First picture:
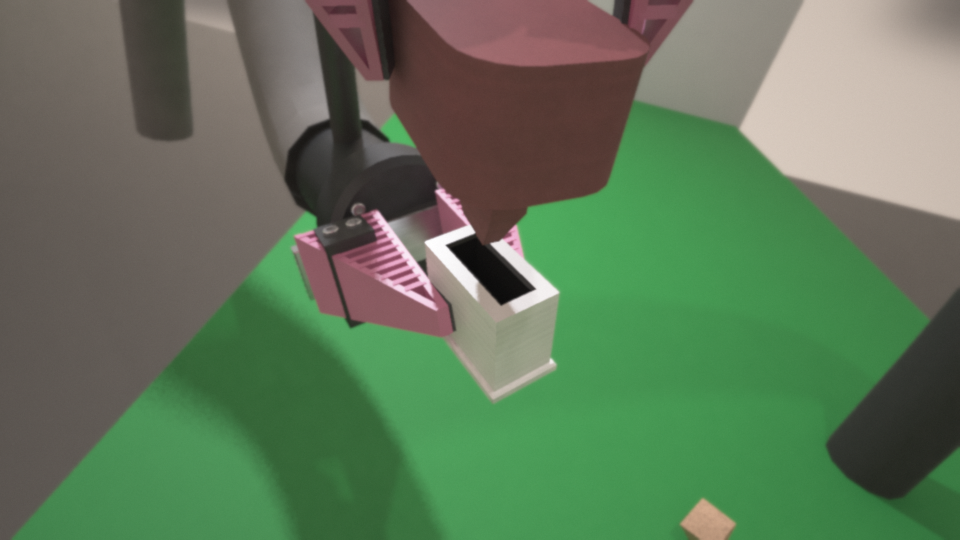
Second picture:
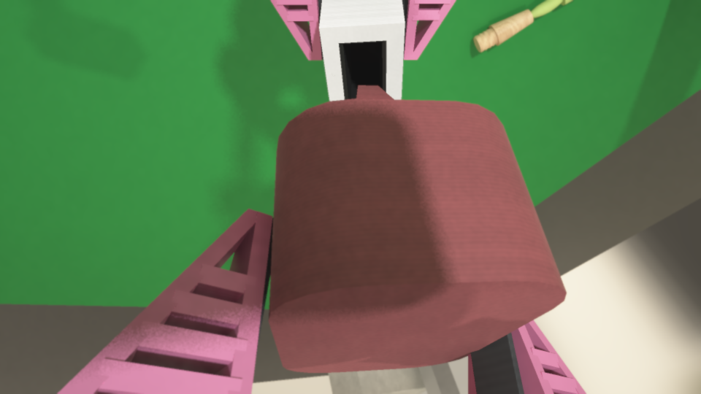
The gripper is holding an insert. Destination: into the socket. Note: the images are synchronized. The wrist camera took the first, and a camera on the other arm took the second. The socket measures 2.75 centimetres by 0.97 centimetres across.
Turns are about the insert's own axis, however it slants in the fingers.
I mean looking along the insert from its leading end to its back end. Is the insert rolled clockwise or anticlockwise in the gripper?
Clockwise
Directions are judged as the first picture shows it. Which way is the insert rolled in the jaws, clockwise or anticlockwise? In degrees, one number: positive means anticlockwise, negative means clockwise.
24.6
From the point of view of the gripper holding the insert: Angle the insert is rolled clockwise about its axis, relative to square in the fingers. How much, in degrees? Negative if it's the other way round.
-24.6
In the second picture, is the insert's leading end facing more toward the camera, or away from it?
Away
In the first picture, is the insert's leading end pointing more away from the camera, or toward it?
Away
